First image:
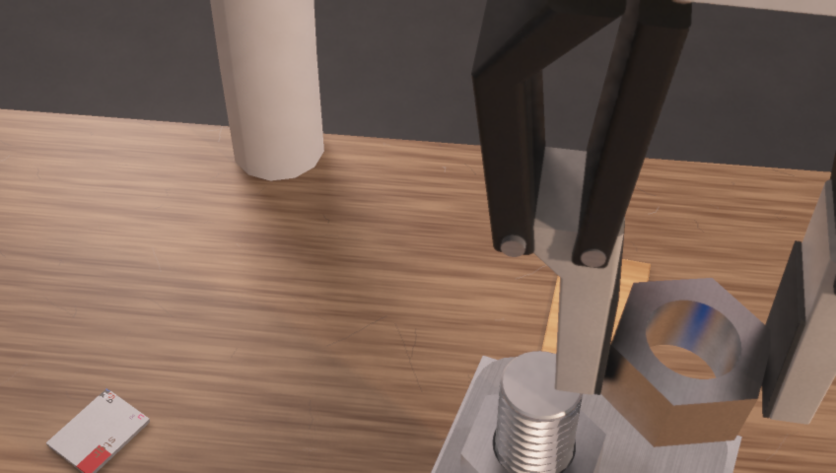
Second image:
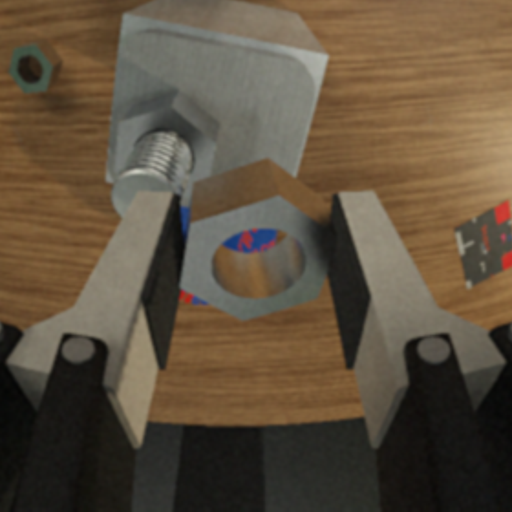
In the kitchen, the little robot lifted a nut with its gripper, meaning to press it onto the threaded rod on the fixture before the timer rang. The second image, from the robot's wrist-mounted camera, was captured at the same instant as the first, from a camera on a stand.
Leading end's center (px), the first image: x=673, y=382
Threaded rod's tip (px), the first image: x=541, y=383
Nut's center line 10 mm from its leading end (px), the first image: x=685, y=357
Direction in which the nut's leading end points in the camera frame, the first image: [-0.10, 0.64, 0.76]
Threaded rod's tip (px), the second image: x=143, y=202
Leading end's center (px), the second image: x=251, y=221
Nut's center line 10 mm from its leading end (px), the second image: x=255, y=246
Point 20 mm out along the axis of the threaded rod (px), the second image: x=124, y=247
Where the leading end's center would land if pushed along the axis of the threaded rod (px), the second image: x=252, y=205
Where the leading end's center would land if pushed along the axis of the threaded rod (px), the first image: x=668, y=400

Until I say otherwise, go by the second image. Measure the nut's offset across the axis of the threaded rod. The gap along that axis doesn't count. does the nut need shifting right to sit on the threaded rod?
no

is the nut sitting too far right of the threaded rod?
yes

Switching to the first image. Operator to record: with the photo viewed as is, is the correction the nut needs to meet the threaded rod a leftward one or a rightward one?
Leftward

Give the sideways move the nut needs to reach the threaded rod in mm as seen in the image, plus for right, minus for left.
-29.0 mm
